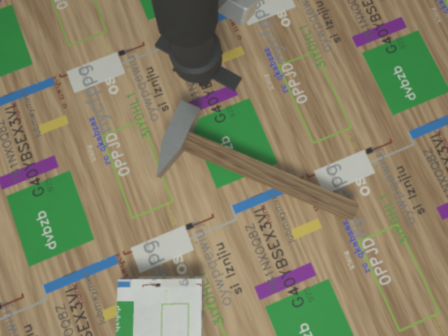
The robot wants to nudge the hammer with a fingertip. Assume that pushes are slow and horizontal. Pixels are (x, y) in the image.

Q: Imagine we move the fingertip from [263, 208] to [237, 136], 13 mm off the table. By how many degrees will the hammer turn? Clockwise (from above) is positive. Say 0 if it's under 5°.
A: -36
